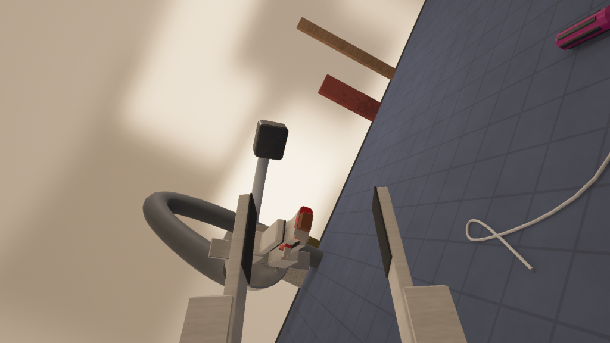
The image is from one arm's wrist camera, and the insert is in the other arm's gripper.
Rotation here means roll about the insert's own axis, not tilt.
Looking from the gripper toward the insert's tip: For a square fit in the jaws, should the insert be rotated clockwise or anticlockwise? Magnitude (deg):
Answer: Clockwise, 6.6°
